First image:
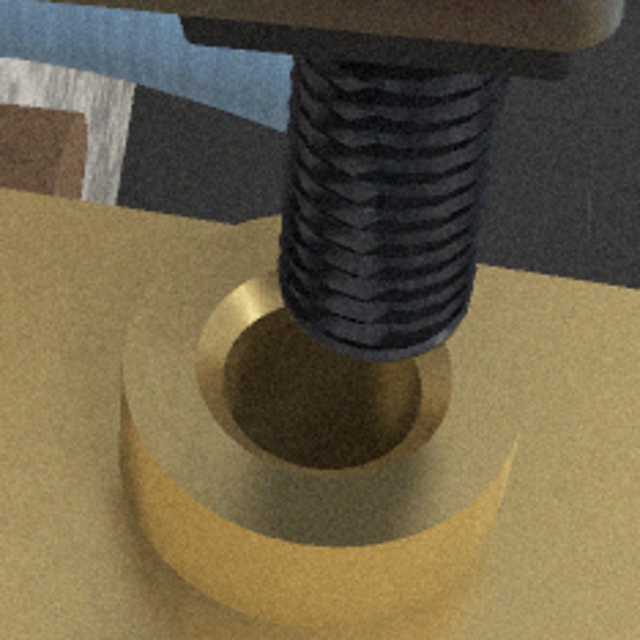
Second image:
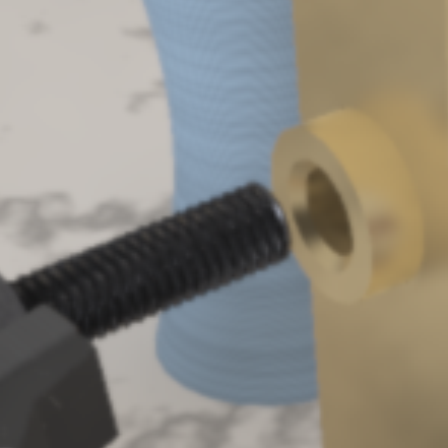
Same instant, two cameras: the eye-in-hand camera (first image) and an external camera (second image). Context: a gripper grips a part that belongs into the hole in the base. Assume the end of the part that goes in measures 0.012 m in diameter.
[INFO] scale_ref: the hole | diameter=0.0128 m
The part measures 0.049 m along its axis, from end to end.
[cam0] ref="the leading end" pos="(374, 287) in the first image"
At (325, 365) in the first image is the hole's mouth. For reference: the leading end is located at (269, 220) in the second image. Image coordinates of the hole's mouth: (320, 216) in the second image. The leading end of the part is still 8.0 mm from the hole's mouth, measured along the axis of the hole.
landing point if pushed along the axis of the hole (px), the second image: (319, 202)
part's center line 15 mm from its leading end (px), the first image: (395, 109)
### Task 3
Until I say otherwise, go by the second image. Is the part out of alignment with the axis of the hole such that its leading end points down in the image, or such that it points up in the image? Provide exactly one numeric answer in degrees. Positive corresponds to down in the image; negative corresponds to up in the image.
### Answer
-2
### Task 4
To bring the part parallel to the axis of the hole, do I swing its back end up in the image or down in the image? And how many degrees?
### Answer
up, 2°
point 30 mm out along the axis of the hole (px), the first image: (379, 5)
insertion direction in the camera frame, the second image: [0.80, -0.35, 0.48]
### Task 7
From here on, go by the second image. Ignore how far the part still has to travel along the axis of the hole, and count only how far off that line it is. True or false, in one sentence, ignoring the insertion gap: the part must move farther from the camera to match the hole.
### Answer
True, it must move farther from the camera.
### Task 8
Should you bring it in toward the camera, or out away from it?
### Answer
Out away from it
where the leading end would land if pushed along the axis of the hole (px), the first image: (359, 371)
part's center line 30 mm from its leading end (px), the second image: (74, 301)
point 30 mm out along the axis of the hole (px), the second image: (128, 288)
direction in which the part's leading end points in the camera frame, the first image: [-0.06, 0.79, 0.61]
